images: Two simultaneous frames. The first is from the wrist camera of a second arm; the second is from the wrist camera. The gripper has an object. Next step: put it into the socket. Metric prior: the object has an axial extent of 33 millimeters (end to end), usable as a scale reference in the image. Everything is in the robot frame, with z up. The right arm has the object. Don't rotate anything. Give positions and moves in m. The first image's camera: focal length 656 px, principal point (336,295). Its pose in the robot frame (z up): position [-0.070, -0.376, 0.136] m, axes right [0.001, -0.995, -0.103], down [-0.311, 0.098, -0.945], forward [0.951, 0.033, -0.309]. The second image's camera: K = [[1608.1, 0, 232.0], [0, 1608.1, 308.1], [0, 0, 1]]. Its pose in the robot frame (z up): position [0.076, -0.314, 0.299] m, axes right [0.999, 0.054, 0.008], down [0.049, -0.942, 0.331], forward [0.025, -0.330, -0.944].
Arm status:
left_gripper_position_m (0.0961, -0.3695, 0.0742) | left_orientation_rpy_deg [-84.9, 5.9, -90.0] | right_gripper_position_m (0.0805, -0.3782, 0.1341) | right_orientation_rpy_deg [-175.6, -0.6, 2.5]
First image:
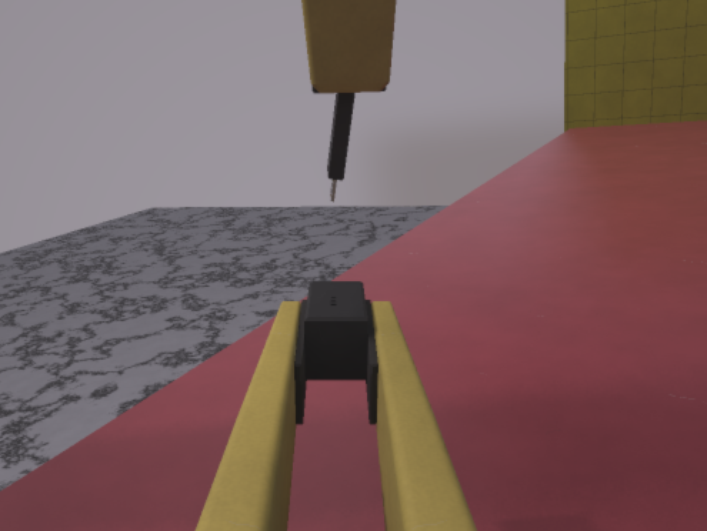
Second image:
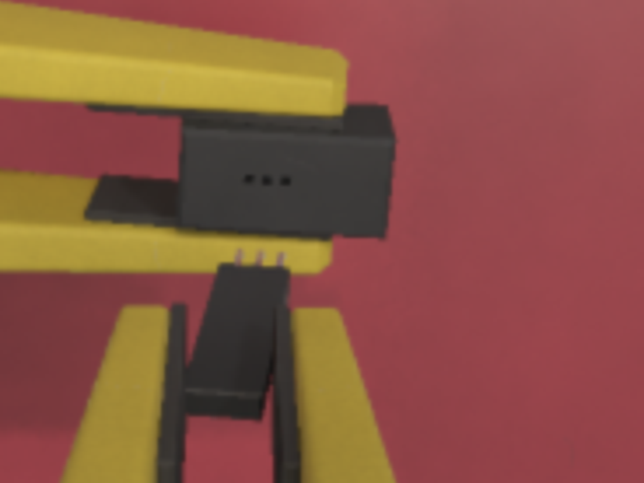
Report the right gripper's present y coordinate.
-0.3782 m
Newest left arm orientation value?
[-84.9, 5.9, -90.0]
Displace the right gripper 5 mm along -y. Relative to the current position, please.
(0.0000, -0.0050, 0.0000)
